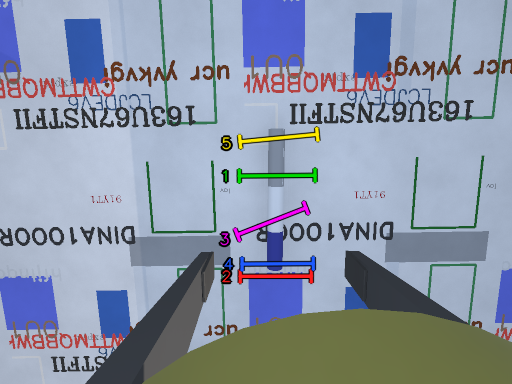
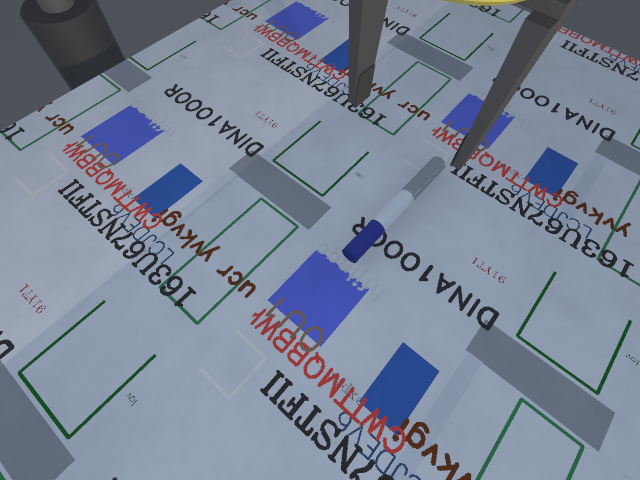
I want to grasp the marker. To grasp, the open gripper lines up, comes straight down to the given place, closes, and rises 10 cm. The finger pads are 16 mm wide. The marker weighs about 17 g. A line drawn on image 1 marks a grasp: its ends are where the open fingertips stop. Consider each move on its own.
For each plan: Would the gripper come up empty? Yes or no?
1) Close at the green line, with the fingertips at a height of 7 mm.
No
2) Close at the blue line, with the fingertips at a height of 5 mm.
No
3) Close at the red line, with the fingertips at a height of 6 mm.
Yes
